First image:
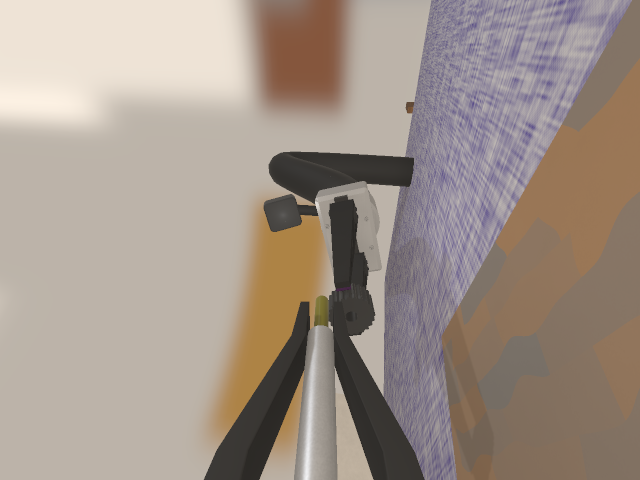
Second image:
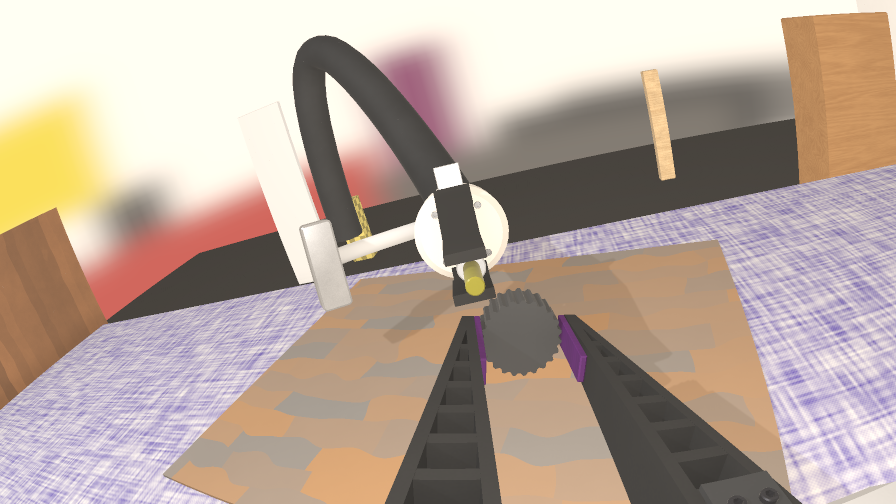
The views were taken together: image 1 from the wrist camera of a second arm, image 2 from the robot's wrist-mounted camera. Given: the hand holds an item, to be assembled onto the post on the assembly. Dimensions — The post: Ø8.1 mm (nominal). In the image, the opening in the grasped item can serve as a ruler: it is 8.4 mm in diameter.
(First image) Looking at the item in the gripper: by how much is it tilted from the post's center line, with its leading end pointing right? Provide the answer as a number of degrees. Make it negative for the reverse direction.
-1
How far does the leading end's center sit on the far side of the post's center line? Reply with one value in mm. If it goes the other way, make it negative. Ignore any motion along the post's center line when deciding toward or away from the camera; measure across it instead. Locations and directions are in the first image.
14.2
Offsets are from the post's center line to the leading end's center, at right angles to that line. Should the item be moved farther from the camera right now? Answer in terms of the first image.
No
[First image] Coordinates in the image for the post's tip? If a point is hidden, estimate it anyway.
(322, 300)
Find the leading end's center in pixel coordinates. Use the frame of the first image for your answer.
(351, 316)
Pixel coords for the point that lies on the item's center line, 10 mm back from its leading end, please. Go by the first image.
(350, 307)
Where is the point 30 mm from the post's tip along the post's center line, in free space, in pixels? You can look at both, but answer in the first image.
(322, 277)
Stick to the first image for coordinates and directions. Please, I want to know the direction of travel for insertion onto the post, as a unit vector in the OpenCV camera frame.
[-0.01, 0.39, -0.92]
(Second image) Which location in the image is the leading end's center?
(516, 324)
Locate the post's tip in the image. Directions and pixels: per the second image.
(475, 286)
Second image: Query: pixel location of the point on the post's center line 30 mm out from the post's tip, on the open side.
(480, 309)
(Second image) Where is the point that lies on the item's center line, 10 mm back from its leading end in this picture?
(519, 333)
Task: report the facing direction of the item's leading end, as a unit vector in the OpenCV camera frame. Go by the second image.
[0.03, -0.21, 0.98]
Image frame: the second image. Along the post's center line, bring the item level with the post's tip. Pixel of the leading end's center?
(516, 323)
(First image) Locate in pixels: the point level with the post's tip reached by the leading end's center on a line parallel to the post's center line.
(351, 317)
